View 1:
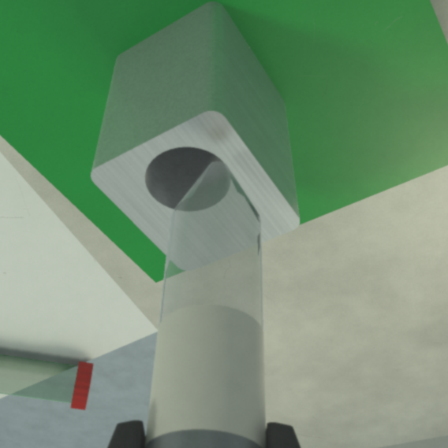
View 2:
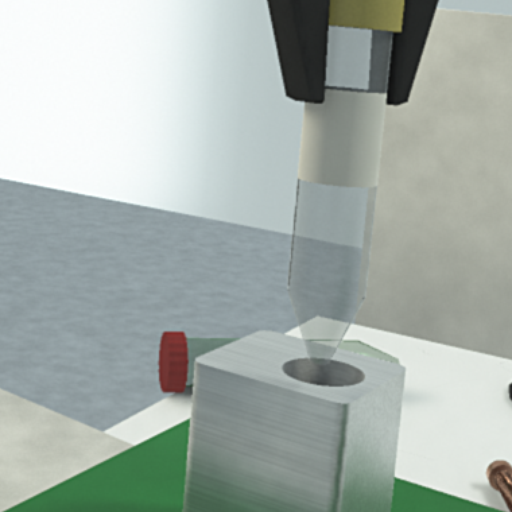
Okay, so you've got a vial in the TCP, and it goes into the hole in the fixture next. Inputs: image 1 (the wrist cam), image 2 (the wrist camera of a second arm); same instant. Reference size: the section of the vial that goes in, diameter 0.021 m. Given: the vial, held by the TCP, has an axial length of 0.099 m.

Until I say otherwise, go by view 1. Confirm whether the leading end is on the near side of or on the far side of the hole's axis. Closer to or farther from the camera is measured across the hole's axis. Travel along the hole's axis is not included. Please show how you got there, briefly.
View 1: leading end at (218, 169), hole at (187, 180)
View 2: leading end at (319, 361), hole at (323, 371)
Let g be the gap along the axis, d the offset away from view 1's camera, and s the offset to the right in view 1
s ≈ 7.8 mm
In view 1 it looks -3.3 mm out along the axis: 0.66 g + 0.75 d - 0.03 s = -3.3
In view 2 it looks 2.6 mm out along the axis: 0.95 g + 0.27 d - 0.16 s = 2.6
Solving: g = 7.0 mm, d = -10.2 mm
Final answer: Near side

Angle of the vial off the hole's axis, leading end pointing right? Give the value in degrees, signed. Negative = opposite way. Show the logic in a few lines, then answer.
Leading end at (218, 169)
50 mm back along its center line: (210, 340)
If it were straight, that would be at (217, 334)
The difference has a component of 7.0 px left
At about 5.09 px/mm, that's 7.0 / 5.09 = 1.4 mm
Its rear end leans asin(1.4 / 50) = 2° that way, so its leading end points right
Final answer: 2

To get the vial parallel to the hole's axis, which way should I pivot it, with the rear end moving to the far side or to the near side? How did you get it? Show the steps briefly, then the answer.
If it were straight, the vial would be seen about 40° from end-on
It's seen about 43° from end-on
Its rear end leans 43 - 40 = 3° to the far side, so its leading end points to the near side
Final answer: Near side

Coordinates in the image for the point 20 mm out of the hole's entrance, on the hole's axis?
(184, 233)

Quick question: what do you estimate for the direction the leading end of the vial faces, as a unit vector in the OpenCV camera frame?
[0.05, -0.73, 0.68]

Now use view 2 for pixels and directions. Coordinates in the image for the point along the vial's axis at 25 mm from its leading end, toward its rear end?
(328, 269)

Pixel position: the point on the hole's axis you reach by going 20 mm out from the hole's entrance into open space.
(330, 302)

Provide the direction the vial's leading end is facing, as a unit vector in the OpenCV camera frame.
[-0.09, 0.99, 0.09]

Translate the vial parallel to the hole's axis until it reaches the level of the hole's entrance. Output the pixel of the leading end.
(316, 386)

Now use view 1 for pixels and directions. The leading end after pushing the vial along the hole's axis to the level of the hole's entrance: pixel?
(218, 151)
